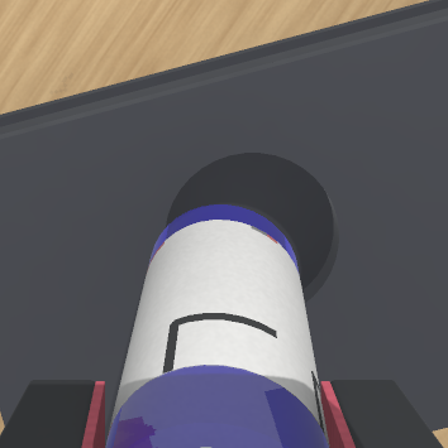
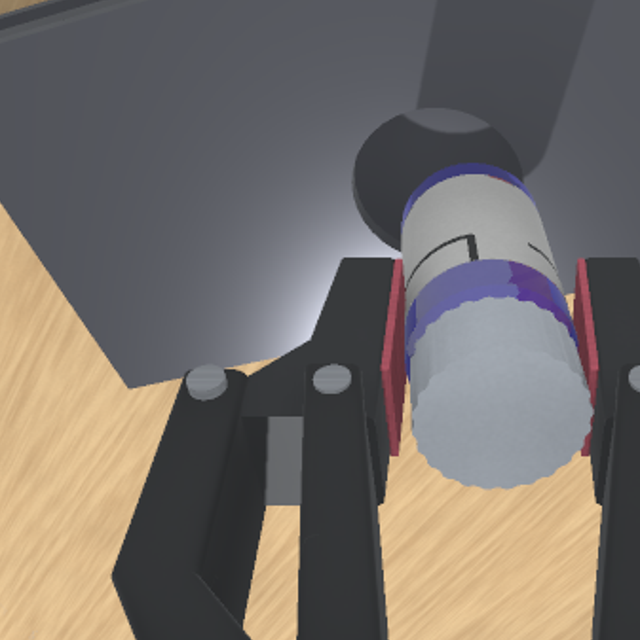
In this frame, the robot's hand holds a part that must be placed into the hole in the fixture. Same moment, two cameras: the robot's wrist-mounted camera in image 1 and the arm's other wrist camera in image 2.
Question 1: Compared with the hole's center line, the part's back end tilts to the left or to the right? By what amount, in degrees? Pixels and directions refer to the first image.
left, 6 deg
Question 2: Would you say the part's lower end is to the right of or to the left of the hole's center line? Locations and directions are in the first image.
left
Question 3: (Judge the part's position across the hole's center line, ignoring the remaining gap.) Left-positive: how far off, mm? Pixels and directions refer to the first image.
6.1 mm
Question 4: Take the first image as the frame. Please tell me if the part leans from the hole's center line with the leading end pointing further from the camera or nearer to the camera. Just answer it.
nearer
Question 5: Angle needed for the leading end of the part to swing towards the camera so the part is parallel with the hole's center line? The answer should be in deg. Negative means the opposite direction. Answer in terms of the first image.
-3
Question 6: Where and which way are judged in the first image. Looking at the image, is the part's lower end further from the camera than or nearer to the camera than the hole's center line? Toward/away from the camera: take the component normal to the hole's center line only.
nearer
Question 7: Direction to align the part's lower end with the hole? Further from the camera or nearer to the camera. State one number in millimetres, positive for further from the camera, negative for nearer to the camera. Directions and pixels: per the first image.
1.8
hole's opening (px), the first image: [252, 237]
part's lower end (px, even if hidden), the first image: [223, 266]
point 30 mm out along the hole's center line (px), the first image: [278, 339]
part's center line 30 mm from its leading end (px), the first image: [219, 413]
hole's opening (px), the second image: [438, 189]
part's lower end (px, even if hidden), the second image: [469, 222]
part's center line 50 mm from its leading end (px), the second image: [496, 384]
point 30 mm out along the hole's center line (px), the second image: [429, 276]
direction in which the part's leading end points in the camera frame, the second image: [-0.09, -0.55, 0.83]
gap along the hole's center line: 11.6 mm
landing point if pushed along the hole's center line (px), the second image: [471, 191]
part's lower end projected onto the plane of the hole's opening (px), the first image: [218, 235]
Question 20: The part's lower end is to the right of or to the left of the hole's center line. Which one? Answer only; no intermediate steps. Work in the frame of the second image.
right
